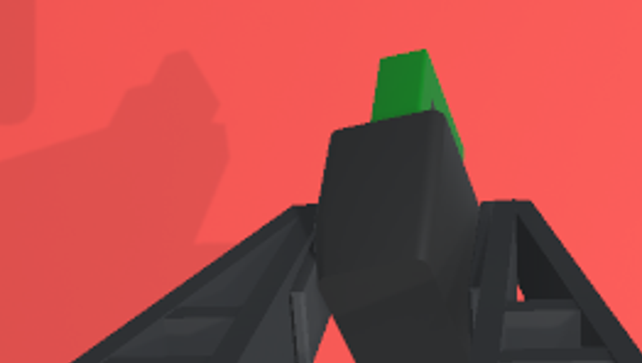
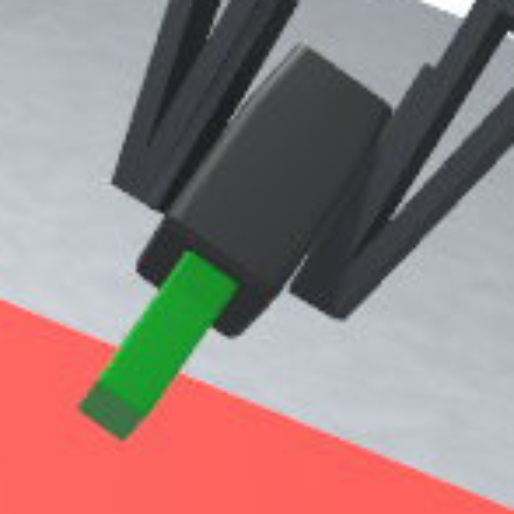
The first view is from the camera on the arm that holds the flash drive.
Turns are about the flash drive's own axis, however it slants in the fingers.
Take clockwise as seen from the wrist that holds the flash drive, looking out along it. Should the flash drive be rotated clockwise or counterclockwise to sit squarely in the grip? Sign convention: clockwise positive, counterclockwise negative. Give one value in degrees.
13
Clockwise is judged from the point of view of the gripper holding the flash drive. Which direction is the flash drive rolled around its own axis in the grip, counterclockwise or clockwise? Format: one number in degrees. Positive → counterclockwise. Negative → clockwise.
13
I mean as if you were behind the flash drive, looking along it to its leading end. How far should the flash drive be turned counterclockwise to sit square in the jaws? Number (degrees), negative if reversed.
-13
